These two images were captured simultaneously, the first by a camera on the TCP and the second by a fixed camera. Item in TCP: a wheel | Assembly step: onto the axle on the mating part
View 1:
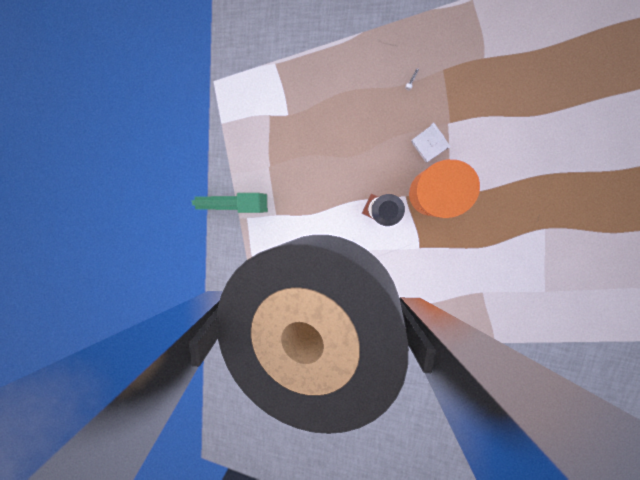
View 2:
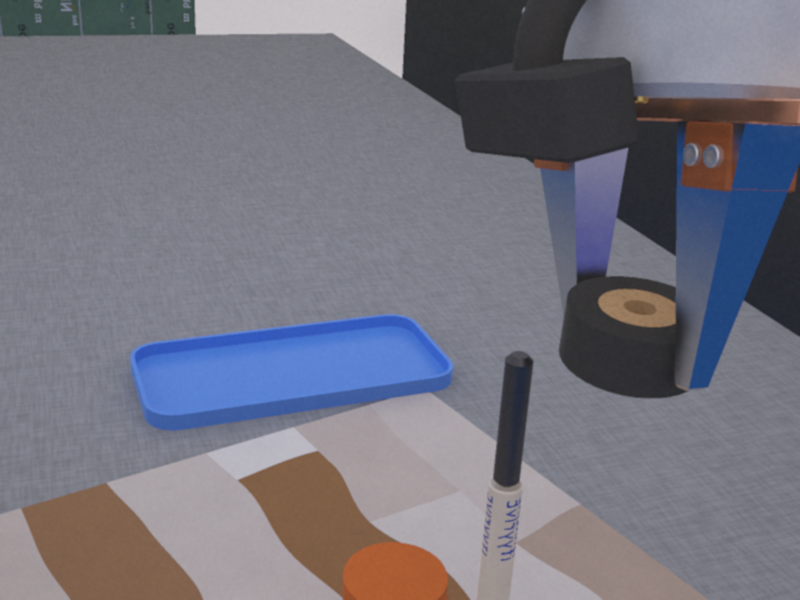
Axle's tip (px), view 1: [388, 210]
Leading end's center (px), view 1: [323, 307]
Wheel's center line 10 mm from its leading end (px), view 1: [313, 323]
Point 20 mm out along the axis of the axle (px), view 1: [396, 211]
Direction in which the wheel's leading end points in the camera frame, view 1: [0.26, -0.14, 0.96]
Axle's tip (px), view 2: [520, 354]
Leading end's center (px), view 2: [629, 361]
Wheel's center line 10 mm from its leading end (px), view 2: [635, 333]
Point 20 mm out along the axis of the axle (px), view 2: [526, 296]
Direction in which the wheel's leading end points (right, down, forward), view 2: [-0.07, 0.89, 0.45]
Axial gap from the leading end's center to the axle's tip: 1 mm
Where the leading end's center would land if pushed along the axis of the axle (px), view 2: [629, 364]
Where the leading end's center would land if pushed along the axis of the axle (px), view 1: [323, 305]

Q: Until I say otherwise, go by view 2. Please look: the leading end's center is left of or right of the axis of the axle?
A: Right

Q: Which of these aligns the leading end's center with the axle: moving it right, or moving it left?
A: Left

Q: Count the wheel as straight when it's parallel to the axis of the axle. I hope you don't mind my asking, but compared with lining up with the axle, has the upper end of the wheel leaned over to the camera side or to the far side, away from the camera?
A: Camera side

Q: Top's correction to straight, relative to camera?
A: 1.9° away from the camera.

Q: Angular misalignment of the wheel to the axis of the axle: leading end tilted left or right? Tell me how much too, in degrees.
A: Left, 1.5°

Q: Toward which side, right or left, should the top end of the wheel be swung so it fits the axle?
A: left
